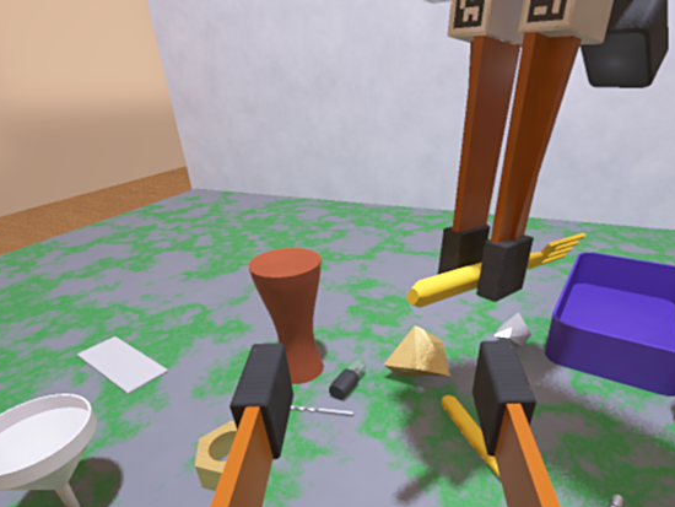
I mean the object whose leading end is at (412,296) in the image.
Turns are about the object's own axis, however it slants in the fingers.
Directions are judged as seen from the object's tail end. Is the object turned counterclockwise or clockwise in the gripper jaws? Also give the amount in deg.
30° counterclockwise
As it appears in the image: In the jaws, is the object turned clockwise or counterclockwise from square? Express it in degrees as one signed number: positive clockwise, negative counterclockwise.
30
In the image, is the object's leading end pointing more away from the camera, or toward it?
toward
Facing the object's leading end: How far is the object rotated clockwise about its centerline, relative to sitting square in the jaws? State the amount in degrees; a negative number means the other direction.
30
